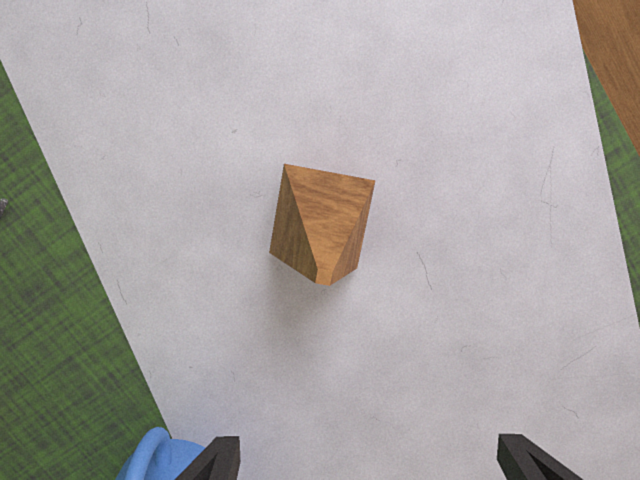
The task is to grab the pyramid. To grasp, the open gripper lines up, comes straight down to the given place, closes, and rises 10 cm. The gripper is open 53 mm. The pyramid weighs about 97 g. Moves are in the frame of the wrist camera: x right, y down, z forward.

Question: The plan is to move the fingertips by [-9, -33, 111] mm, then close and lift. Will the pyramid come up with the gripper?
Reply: Yes

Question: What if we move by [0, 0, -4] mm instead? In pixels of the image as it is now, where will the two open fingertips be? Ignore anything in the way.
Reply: [237, 457] and [504, 454]

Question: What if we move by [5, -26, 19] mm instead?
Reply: [274, 307] and [491, 306]

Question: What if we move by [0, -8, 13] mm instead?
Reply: [249, 392] and [477, 390]
